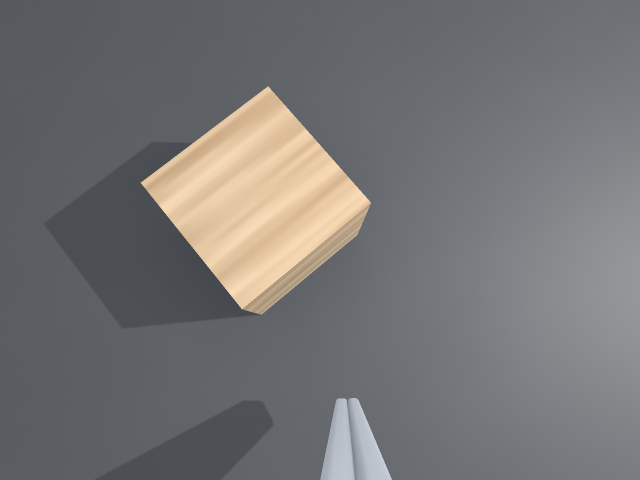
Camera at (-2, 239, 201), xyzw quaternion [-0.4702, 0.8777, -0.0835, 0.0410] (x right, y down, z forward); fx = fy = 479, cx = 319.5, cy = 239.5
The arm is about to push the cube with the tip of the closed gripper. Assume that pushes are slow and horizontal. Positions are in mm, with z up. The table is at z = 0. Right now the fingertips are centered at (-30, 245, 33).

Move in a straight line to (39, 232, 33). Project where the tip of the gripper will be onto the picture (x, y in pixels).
(269, 223)

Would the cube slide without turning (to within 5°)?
Yes.

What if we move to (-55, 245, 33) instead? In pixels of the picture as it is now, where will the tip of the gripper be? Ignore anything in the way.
(391, 479)
